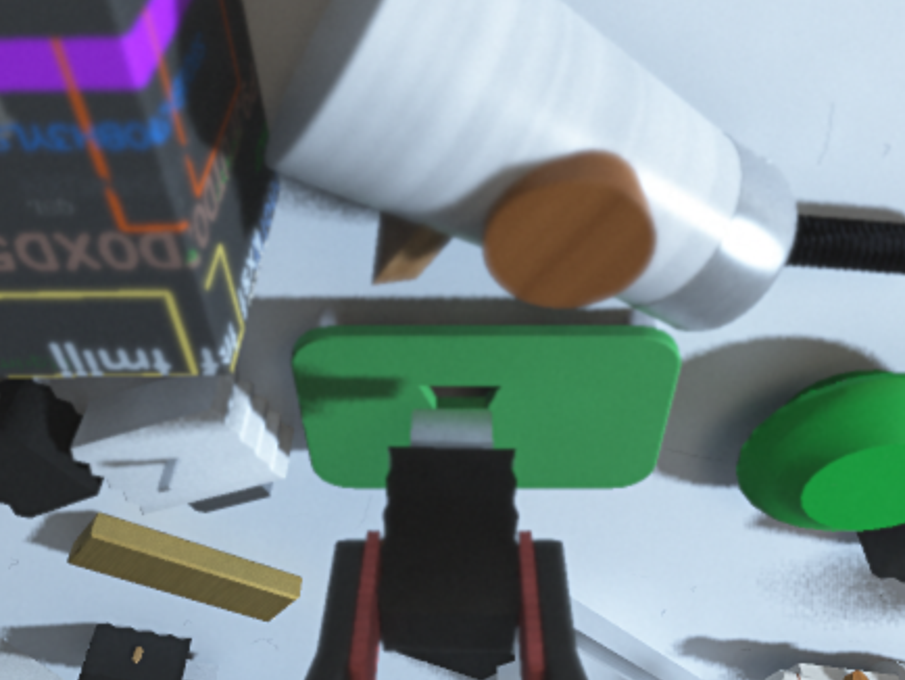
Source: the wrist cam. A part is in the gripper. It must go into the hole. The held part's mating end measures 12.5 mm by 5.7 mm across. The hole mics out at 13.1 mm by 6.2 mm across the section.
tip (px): (451, 419)
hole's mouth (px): (460, 398)
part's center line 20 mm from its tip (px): (450, 537)
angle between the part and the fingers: 14°
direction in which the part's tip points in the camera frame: [0.00, -0.64, 0.77]
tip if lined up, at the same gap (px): (460, 432)
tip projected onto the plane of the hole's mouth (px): (452, 385)
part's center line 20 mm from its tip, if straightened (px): (450, 537)

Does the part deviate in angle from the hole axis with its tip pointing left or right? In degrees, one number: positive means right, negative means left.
0

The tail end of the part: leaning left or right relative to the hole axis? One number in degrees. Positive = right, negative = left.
0

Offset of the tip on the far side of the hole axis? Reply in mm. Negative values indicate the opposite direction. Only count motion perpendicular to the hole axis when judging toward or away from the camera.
-3

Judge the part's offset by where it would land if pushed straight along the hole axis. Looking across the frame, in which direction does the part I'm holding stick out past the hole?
To the left.

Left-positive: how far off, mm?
1 mm

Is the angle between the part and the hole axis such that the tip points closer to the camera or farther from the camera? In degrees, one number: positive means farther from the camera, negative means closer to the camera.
0
